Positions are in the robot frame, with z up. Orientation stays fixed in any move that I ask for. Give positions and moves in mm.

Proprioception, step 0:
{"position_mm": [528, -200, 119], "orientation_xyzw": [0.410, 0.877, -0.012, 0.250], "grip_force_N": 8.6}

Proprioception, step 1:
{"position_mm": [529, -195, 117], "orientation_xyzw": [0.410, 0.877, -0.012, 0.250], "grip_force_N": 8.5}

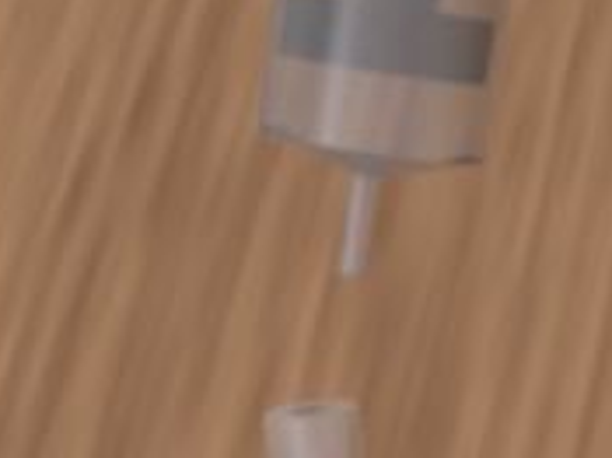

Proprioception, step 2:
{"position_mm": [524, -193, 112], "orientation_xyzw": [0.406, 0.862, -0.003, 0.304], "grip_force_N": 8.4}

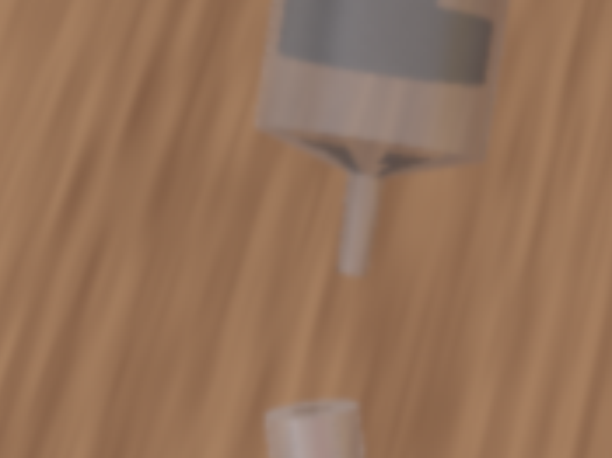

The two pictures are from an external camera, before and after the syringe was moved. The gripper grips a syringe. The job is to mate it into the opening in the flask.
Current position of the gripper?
[524, -193, 112]
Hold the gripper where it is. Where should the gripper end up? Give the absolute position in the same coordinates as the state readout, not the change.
[524, -193, 112]
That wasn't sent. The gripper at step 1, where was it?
[529, -195, 117]
